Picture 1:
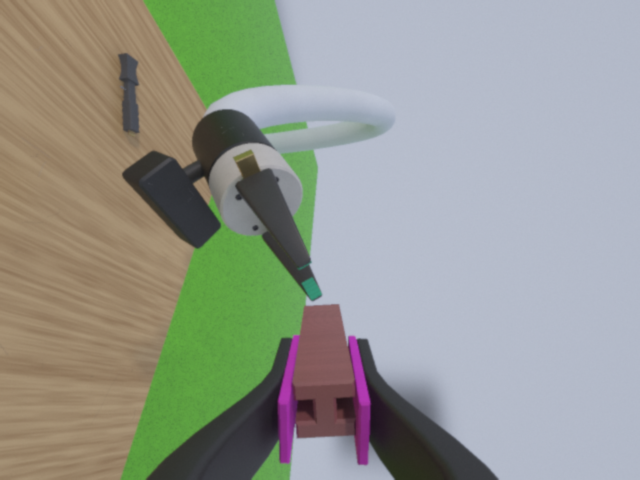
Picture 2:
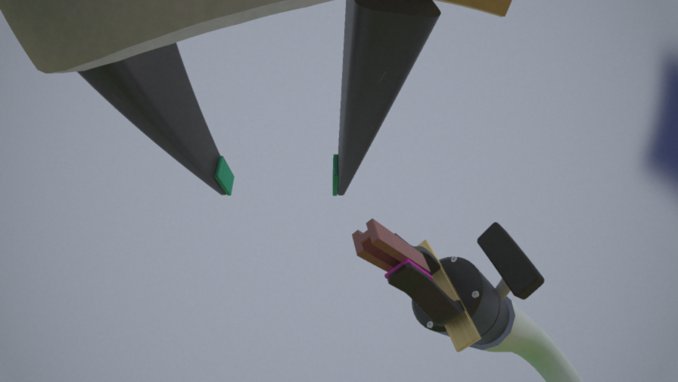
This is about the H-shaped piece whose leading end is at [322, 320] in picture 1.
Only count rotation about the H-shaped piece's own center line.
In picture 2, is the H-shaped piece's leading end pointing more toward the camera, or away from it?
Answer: Toward
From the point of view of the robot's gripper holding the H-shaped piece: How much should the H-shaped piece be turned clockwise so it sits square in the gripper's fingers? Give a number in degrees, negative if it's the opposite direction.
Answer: 3
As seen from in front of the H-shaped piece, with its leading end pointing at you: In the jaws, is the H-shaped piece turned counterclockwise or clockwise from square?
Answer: Clockwise
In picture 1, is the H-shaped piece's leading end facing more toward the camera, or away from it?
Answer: Away
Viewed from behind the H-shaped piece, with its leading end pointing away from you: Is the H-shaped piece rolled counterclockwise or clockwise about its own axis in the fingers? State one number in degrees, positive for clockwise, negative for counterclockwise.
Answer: -3
